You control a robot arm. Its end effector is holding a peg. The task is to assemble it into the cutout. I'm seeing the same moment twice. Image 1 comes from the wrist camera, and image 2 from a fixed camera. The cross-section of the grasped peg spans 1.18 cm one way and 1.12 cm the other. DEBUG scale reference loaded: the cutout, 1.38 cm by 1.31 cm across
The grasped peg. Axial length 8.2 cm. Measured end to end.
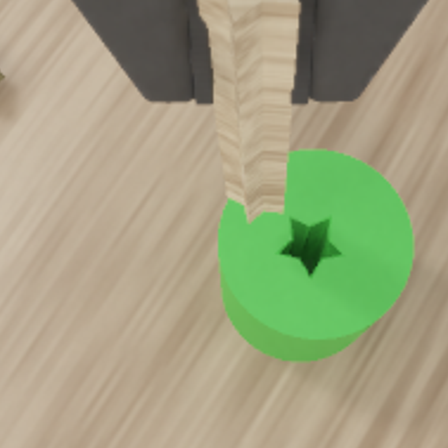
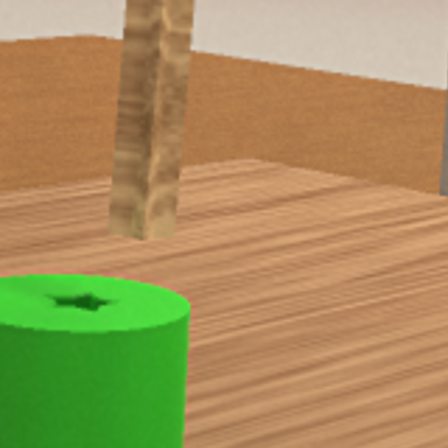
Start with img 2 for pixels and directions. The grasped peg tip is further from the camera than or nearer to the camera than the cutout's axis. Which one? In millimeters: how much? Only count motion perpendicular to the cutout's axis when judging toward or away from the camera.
9 mm nearer

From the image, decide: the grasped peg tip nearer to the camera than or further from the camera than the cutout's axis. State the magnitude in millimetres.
9 mm nearer

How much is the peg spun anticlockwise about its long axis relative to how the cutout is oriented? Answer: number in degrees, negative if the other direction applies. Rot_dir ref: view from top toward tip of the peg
-17

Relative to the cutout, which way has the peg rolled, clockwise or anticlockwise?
clockwise

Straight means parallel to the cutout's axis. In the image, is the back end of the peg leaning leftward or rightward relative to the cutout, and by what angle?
Rightward, 2°

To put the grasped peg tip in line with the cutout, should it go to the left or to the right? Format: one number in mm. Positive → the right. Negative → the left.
-10

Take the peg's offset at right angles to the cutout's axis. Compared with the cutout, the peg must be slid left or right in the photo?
Left
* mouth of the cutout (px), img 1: (310, 243)
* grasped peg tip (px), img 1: (257, 196)
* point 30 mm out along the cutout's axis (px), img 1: (325, 202)
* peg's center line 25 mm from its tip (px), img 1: (256, 154)
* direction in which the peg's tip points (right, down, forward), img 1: [0.03, 0.31, 0.95]
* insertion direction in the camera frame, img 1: [-0.01, 0.32, 0.95]
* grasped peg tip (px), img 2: (139, 233)
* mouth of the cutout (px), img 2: (79, 301)
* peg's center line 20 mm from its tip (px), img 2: (149, 121)
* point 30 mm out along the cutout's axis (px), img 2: (85, 137)
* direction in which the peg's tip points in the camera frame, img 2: [-0.08, 0.97, 0.22]
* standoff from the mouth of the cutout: 15 mm
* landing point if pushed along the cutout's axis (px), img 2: (136, 315)
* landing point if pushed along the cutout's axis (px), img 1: (256, 216)

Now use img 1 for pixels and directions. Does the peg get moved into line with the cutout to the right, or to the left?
right

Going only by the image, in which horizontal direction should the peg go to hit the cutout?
Rightward
